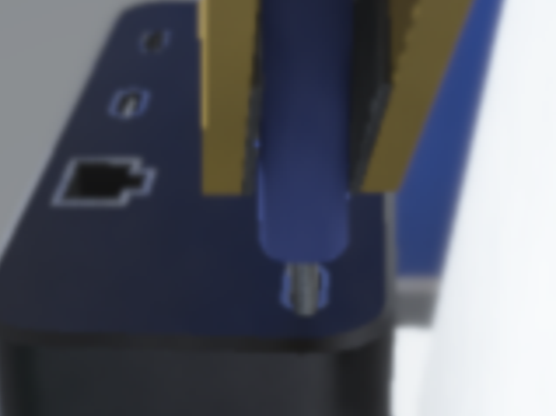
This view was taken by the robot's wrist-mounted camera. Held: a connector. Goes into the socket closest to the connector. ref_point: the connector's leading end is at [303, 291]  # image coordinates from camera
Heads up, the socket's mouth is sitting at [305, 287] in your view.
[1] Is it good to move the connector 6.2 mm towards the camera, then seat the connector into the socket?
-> No. That move goes the wrong way. Swing the connector's back end 10 deg away from the camera, pivoting on its tip. Twist it 6 deg clockwise, as seen from its back end. Shift the connector 6.2 mm away from the camera. Then guide it straight in.
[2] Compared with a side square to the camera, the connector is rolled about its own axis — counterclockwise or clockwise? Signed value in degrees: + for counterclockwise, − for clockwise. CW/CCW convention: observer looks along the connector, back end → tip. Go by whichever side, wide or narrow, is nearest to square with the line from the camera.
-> 4
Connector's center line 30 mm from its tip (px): [303, 18]
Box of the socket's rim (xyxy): [288, 268, 321, 307]
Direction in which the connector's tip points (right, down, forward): [0.06, 0.76, 0.65]
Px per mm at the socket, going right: 9.5
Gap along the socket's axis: 2.7 mm
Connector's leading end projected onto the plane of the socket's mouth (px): [302, 315]
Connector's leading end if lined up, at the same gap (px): [305, 264]
